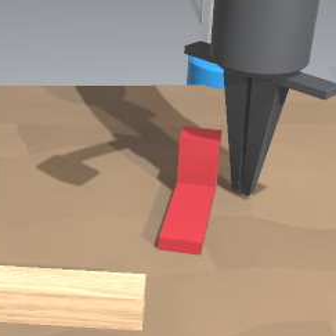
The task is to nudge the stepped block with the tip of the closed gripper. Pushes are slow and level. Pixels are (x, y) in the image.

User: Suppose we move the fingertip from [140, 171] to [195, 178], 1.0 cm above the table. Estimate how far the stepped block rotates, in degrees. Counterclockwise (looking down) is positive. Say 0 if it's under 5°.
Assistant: -29

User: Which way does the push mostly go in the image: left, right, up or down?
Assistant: right
